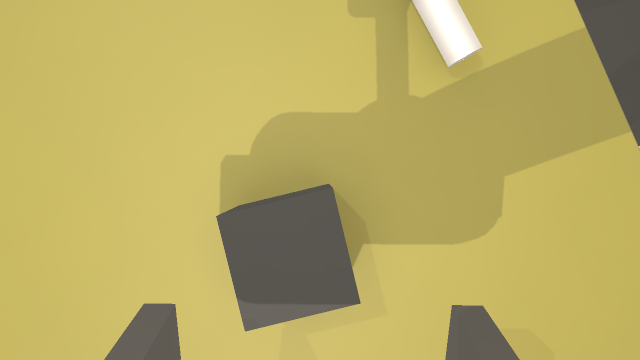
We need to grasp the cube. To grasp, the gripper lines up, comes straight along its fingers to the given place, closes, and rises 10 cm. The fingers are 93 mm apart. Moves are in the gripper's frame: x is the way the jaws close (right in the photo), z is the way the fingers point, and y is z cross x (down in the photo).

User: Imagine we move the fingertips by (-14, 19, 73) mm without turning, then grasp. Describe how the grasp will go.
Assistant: It's held firmly, and lifts cleanly.

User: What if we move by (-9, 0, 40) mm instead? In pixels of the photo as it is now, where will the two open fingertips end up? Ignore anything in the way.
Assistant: (189, 270) and (398, 271)
